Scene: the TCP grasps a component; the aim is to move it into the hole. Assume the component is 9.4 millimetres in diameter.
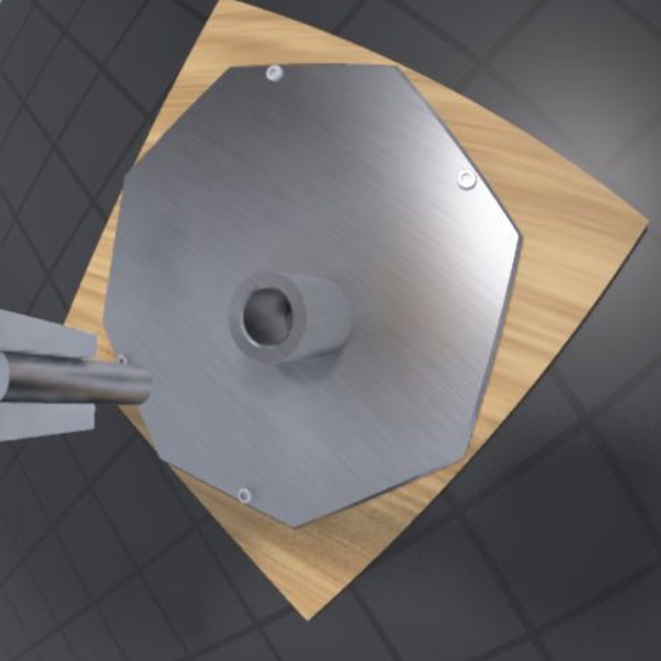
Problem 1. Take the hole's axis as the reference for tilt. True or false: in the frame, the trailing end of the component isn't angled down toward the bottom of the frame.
True

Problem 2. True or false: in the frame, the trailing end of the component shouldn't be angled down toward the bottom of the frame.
False

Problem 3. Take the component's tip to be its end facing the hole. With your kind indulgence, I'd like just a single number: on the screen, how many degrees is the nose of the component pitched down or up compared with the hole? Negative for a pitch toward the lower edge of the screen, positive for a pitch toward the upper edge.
-8°

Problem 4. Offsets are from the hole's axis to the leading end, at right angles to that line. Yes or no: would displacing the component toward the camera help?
Yes

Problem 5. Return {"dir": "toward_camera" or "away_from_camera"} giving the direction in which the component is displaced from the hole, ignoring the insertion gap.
{"dir": "away_from_camera"}

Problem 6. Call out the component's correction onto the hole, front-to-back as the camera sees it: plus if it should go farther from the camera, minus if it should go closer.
-33.1 mm

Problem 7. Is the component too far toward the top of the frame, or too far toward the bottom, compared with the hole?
Too far toward the bottom

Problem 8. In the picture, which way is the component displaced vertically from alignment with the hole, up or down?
Down

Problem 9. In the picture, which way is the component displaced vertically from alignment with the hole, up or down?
Down

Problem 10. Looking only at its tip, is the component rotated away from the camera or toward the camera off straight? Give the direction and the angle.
Away from the camera, 4°

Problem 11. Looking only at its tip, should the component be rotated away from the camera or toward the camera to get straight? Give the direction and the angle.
Toward the camera, 4°

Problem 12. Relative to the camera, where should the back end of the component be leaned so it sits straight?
Away from the camera
